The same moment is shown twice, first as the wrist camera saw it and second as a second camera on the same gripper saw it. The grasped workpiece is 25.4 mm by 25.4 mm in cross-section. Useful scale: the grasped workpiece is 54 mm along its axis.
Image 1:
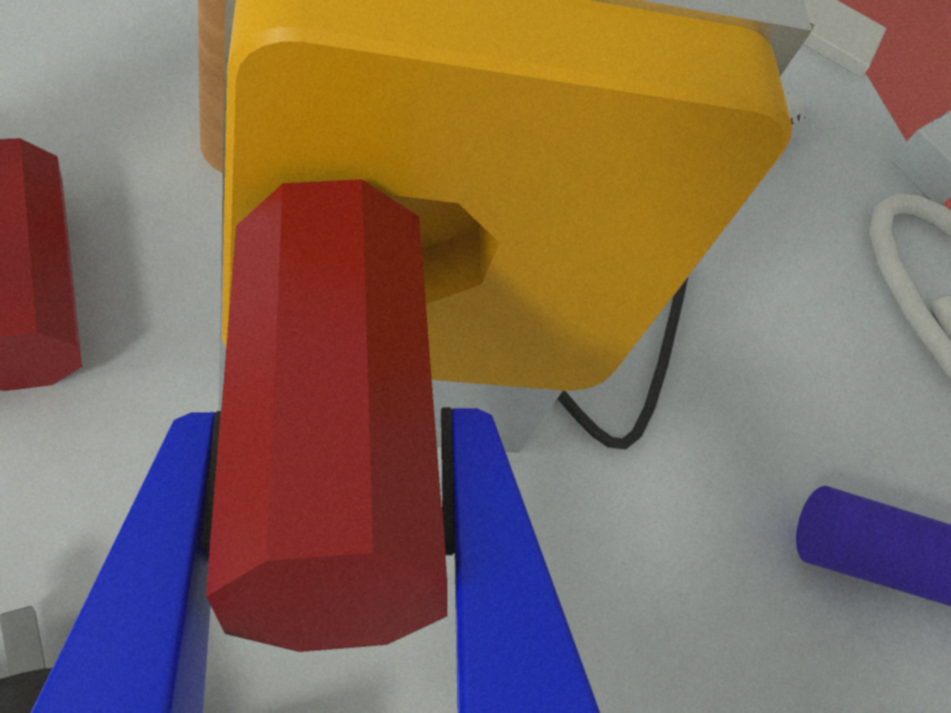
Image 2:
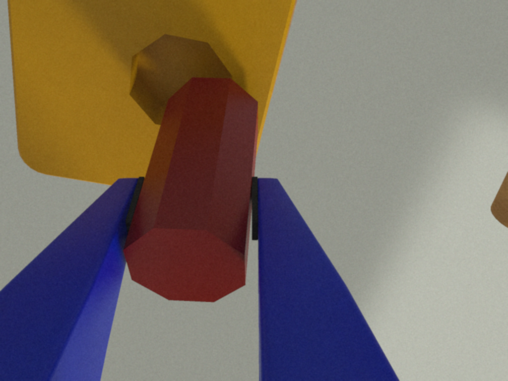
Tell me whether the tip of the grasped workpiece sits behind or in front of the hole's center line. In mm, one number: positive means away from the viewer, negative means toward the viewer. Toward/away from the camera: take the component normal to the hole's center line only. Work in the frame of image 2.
+5.2
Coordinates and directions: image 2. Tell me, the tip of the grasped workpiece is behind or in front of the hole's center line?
Behind
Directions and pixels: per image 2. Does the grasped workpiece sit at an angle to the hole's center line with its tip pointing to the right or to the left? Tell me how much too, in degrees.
1 degree right
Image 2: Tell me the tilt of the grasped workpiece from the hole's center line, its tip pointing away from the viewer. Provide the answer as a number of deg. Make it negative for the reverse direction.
-9
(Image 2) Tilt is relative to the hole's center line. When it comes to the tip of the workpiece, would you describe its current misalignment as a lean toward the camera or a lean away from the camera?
Toward
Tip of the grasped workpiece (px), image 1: (331, 247)
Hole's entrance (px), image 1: (401, 254)
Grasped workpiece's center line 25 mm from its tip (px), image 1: (332, 389)
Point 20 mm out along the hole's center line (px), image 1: (400, 370)
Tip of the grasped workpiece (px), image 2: (214, 115)
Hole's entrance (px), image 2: (180, 85)
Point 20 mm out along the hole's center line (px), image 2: (171, 119)
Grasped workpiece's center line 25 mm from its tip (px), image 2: (203, 174)
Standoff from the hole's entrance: 3.9 mm
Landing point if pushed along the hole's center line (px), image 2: (214, 109)
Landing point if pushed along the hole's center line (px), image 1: (332, 225)
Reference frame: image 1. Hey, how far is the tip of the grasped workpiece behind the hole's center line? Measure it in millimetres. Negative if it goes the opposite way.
-6.8
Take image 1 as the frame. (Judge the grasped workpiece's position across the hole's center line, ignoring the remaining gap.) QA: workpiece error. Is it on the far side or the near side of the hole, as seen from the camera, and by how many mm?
Near side, 6.8 mm
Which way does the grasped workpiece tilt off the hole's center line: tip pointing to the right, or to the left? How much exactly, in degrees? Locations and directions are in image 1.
3 degrees left
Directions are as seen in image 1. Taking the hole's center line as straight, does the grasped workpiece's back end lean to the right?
Yes
